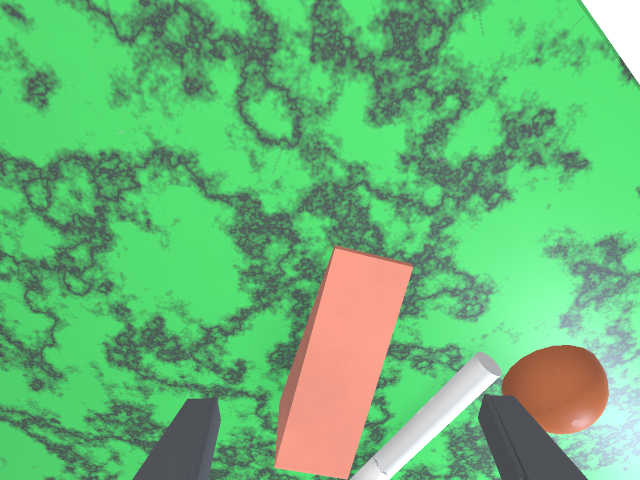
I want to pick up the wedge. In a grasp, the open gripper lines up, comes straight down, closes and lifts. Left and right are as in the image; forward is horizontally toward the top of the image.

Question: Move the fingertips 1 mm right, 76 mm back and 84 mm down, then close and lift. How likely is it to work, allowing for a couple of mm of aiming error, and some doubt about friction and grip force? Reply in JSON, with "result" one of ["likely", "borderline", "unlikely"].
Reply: {"result": "likely"}

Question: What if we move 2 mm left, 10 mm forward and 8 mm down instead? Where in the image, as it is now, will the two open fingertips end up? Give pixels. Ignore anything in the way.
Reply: [213, 362] and [470, 359]

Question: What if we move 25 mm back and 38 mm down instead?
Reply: [245, 368] and [435, 366]

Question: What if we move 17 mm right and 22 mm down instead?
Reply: [283, 351] and [508, 349]
